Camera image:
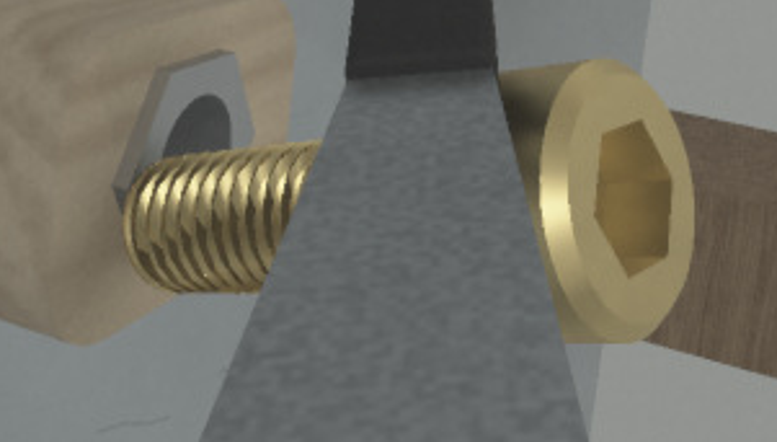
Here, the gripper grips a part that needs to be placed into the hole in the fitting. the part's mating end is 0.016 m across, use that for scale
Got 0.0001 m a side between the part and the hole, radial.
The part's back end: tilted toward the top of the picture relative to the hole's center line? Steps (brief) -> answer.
Tip at (172, 224)
50 mm back along its center line: (530, 203)
If it were straight, that would be at (587, 344)
The difference has a component of 119.2 px toward the top of the picture
At about 10.54 px/mm, that's 119.2 / 10.54 = 11.3 mm
Its back end leans asin(11.3 / 50) = 13° that way, so its tip points toward the bottom of the picture
Answer: Yes

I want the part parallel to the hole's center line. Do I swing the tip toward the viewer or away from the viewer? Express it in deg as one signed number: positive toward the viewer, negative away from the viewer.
21

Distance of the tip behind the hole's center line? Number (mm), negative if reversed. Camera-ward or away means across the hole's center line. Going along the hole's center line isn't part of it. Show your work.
Tip at (172, 224), hole at (196, 159)
Gap along the axis ≈ 3.1 mm
Pushed straight in, it lands at (150, 218)
Its miss has a component of 27.1 px toward the viewer
Scale that way ≈ 4.22 px/mm
Offset = 27.1 / 4.22 = 6.4 mm
Answer: -6.4

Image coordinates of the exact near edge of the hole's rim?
(163, 148)

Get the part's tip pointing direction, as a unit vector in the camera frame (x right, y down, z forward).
[-0.76, 0.16, 0.62]

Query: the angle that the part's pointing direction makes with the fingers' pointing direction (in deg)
64°

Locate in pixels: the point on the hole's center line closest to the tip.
(218, 165)

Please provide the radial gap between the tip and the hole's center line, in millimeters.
10.3 mm
